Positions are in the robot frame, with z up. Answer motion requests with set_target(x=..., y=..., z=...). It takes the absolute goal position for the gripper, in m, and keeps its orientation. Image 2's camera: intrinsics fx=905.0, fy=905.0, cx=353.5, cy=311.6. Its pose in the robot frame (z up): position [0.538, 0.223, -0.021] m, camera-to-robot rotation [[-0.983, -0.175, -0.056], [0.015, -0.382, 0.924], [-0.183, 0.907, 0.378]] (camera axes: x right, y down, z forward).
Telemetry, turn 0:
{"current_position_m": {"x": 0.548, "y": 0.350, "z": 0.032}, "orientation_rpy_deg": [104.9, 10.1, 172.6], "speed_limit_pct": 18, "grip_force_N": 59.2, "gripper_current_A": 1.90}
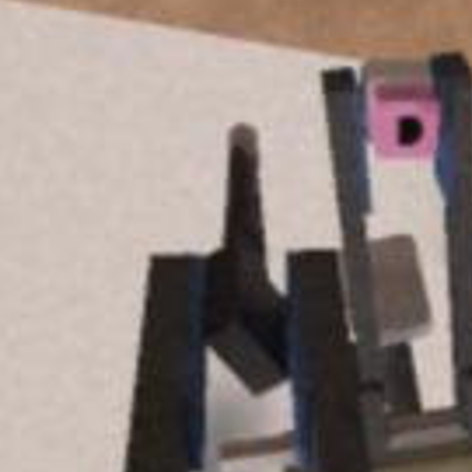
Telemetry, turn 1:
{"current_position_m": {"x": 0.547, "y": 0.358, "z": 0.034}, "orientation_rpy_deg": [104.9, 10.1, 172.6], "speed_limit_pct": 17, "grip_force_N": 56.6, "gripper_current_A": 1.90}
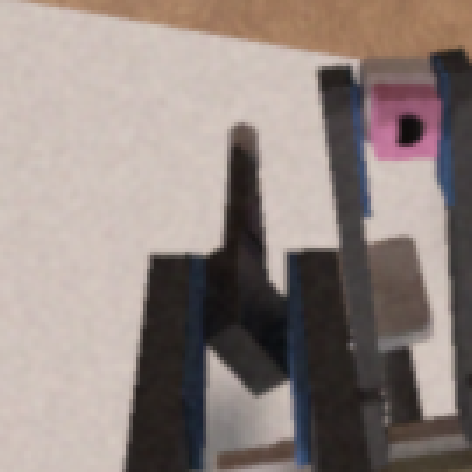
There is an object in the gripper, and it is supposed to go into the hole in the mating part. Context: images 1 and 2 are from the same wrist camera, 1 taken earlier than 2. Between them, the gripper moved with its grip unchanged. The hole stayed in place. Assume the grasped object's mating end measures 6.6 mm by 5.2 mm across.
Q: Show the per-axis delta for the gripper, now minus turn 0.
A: {"x": -0.001, "y": 0.008, "z": 0.002}
